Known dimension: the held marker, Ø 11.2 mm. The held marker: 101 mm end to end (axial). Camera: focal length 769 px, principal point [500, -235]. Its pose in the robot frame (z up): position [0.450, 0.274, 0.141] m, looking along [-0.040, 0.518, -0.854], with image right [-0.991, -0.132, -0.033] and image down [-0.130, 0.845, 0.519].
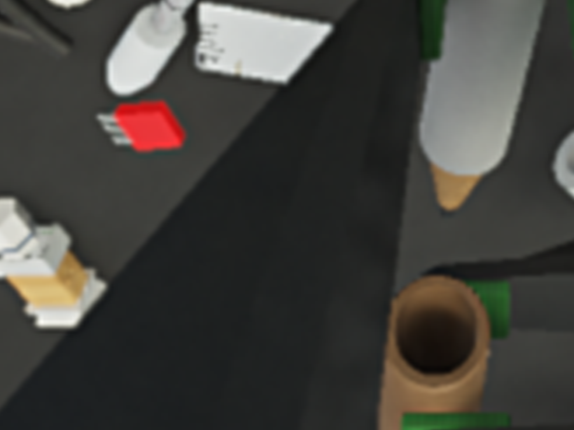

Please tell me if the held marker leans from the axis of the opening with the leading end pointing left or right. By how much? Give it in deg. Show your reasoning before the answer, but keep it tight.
Leading end at [445, 215]
30 mm back along its center line: [477, 69]
If it were straight, that would be at [458, 55]
The difference has a component of 20.5 px right
At about 8.28 px/mm, that's 20.5 / 8.28 = 2.5 mm
Its tail end leans asin(2.5 / 30) = 5° that way, so its leading end points left
Answer: 5° left
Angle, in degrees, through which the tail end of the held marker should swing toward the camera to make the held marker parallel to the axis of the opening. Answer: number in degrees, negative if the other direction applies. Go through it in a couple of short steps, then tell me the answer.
If it were straight, the held marker would be seen about 34° from end-on
It's seen about 31° from end-on
Its tail end leans 34 - 31 = 3° toward the camera, so its leading end points away from the camera
Answer: -3
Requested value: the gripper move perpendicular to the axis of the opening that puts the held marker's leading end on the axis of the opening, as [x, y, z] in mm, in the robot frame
[0.0, -0.6, 5.7]
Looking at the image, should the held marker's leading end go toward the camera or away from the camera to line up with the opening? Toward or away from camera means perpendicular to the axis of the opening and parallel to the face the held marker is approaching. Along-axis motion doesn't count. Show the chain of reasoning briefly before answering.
Leading end at [445, 215], opening at [436, 328]
Gap along the axis ≈ 15.8 mm
Pushed straight in, it lands at [440, 286]
Its miss has a component of 42.6 px away from the camera
Scale that way ≈ 7.41 px/mm
Offset = 42.6 / 7.41 = 5.7 mm
Answer: Toward
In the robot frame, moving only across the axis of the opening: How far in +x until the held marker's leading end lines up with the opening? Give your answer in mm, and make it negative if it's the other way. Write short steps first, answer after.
Move right ≈ -0.1 mm, along [-1.00, -0.05, -0.02]
Move away from the camera ≈ -5.8 mm, along [0.01, 0.11, -0.99]
x: -0.1 × -1.0 + -5.8 × 0.01 = 0.0 mm
Answer: 0.0
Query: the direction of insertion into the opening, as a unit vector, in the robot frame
[-0.05, 0.99, 0.11]
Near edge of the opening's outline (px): [432, 376]
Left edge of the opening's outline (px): [394, 326]
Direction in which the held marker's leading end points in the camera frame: [-0.16, 0.86, 0.48]
